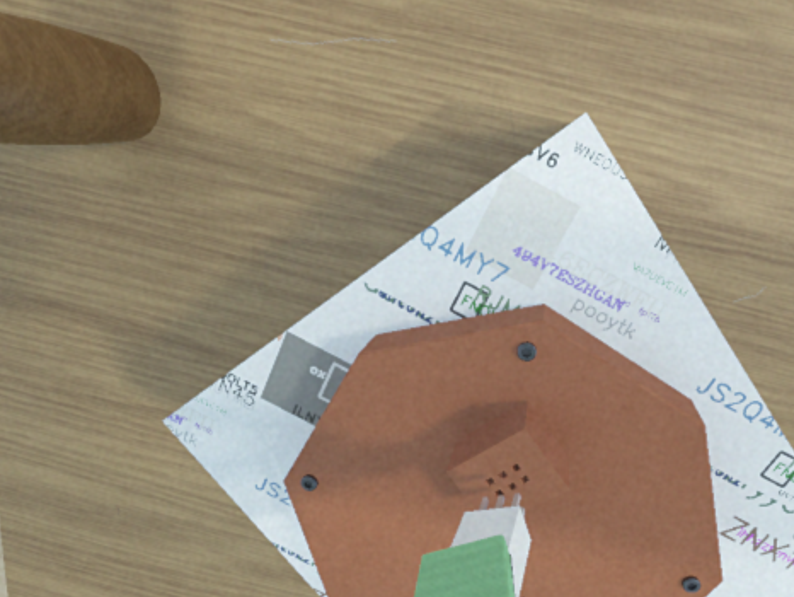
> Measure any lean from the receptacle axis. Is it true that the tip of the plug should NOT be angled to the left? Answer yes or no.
no
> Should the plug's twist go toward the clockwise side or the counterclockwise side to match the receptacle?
counterclockwise
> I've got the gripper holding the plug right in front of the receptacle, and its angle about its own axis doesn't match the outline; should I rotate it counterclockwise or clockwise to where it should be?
Rotate it 18° counterclockwise.
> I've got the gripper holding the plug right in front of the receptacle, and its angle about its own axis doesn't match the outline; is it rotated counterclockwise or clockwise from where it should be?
It's rotated 18° clockwise from where it should be.
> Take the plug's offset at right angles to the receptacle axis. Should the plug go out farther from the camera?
No
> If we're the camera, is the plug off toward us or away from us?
away from us
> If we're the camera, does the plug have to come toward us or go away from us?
toward us
